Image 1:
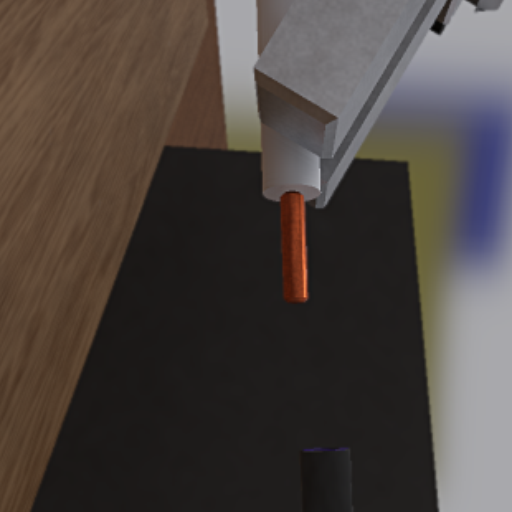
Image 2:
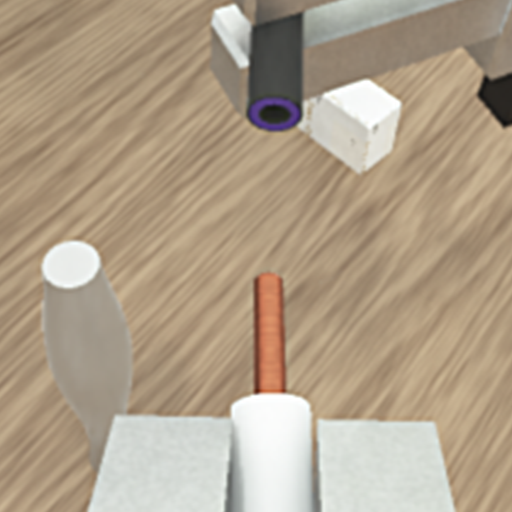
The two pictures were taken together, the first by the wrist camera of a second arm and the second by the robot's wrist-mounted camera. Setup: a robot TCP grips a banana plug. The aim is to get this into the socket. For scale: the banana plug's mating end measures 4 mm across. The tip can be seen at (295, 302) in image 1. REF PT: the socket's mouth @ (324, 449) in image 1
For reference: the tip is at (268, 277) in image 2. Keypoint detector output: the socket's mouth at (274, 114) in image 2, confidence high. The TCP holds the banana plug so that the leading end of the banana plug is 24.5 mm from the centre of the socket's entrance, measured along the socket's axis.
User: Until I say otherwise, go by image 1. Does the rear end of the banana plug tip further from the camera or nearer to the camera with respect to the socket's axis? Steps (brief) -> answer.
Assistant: If it were straight, the banana plug would be seen about 101° from end-on
It's seen about 98° from end-on
Its rear end leans 101 - 98 = 3° nearer to the camera, so its tip points further from the camera
=> Nearer

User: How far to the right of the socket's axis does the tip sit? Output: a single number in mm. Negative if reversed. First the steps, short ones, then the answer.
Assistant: Tip at (295, 302), socket at (324, 449)
Gap along the axis ≈ 24.5 mm
Pushed straight in, it lands at (300, 450)
Its miss has a component of 24.2 px to the left
Scale that way ≈ 6.11 px/mm
Offset = 24.2 / 6.11 = 4.0 mm
=> -4.0
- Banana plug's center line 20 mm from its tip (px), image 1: (291, 181)
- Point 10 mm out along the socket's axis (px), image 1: (322, 388)
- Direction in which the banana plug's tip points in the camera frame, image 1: [0.04, 1.00, 0.00]
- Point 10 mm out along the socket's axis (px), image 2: (272, 171)
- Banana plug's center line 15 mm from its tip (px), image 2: (270, 385)
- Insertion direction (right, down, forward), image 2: [0.01, -0.82, 0.57]
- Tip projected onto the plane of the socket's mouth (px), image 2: (272, 131)

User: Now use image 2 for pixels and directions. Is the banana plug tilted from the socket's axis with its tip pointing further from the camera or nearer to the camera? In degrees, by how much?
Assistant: 0 deg
